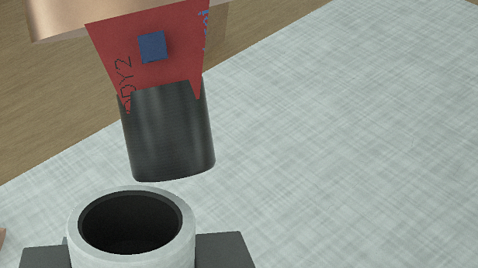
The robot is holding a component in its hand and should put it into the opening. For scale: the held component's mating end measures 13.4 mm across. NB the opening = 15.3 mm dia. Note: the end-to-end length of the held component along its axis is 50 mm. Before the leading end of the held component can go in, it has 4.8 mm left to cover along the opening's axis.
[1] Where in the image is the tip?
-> (174, 171)
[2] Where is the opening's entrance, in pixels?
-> (129, 219)
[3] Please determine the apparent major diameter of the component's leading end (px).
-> 81
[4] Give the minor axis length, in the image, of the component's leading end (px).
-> 15
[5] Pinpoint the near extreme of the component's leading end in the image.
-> (173, 179)
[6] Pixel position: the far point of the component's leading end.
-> (174, 164)
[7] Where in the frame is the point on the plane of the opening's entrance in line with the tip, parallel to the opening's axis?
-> (174, 196)
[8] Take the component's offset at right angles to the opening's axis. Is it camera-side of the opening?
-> No.
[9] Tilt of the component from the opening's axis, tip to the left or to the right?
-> right
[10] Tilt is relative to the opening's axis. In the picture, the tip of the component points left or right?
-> right
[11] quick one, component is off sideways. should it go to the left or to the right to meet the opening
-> to the left
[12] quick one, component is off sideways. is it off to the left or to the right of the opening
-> to the right
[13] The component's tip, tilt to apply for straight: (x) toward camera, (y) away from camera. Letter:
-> y
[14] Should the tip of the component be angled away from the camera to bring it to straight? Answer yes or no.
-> yes
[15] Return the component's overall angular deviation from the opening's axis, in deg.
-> 23
